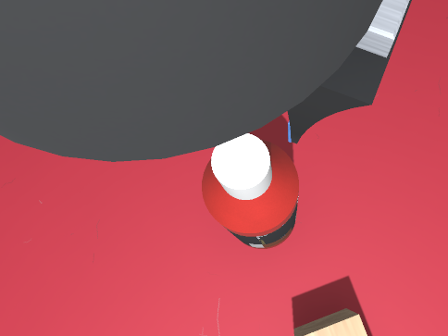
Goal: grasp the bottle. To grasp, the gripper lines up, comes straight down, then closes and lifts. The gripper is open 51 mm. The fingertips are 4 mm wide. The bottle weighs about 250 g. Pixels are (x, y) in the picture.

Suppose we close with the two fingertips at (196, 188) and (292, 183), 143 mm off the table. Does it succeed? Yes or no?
Yes
